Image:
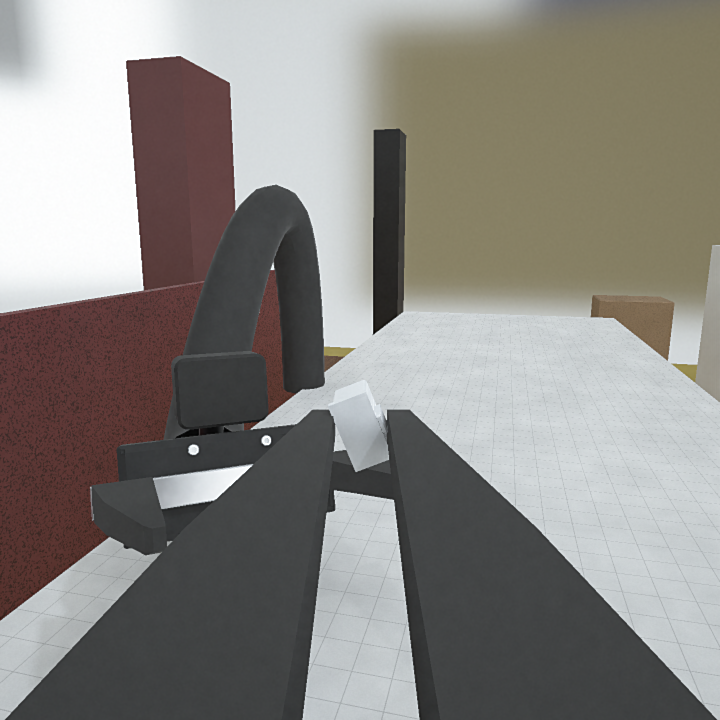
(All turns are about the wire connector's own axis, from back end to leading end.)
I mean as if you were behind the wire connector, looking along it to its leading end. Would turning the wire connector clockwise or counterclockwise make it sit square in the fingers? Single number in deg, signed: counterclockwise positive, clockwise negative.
-22
